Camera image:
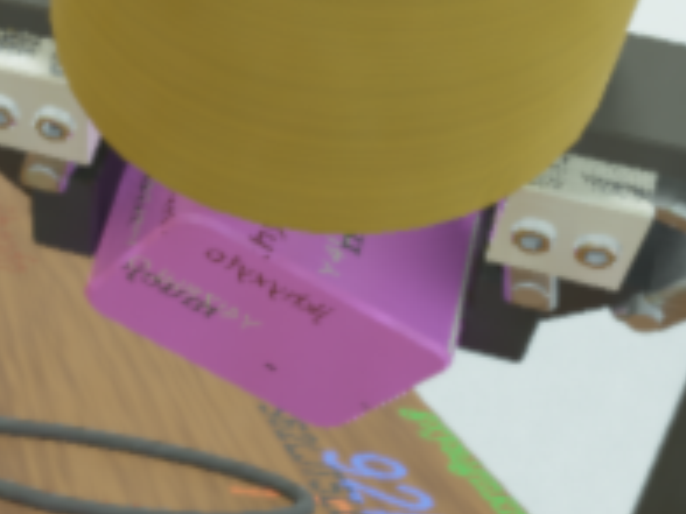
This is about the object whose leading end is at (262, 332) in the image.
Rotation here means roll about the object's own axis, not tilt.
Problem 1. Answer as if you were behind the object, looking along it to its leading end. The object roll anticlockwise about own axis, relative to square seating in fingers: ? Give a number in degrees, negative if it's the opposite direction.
29
